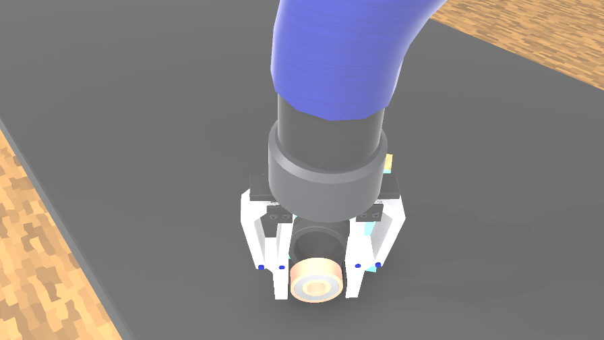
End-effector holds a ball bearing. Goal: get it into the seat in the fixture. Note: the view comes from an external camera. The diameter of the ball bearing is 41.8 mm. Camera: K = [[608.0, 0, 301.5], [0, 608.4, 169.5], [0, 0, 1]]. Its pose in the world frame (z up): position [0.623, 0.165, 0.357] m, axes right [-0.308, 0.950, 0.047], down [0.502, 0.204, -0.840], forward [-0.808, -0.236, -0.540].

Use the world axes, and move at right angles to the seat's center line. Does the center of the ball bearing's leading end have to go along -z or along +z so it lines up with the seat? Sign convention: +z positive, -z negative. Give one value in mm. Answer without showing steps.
7.6
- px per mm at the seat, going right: 1.2
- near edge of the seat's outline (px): (323, 232)

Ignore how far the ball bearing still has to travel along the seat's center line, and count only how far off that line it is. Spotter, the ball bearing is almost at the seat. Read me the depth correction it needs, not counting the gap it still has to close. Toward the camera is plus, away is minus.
+7.5 mm
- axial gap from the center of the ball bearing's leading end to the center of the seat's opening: 17.1 mm
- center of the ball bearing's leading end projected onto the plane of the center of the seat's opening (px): (318, 259)

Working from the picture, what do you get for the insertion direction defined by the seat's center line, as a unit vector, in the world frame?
[-0.99, -0.13, 0.00]
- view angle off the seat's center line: 41°

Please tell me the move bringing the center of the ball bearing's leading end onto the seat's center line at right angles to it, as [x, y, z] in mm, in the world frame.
[0.0, -0.2, 7.6]

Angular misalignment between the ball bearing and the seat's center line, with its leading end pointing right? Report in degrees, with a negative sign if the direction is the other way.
-15

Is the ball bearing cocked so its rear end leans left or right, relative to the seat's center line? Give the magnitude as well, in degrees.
right, 15°
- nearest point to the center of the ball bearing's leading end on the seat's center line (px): (315, 266)

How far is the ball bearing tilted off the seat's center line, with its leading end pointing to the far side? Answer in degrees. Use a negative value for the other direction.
-11

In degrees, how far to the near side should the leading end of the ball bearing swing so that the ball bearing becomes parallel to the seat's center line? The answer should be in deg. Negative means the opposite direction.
-11
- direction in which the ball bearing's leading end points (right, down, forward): [-0.05, -0.71, 0.71]
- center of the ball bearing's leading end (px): (315, 273)
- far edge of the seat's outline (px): (314, 271)
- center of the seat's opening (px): (319, 252)
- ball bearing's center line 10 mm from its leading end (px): (316, 284)
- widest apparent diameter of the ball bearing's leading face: 52 px
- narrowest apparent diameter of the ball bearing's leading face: 30 px
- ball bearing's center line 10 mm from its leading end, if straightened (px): (313, 282)
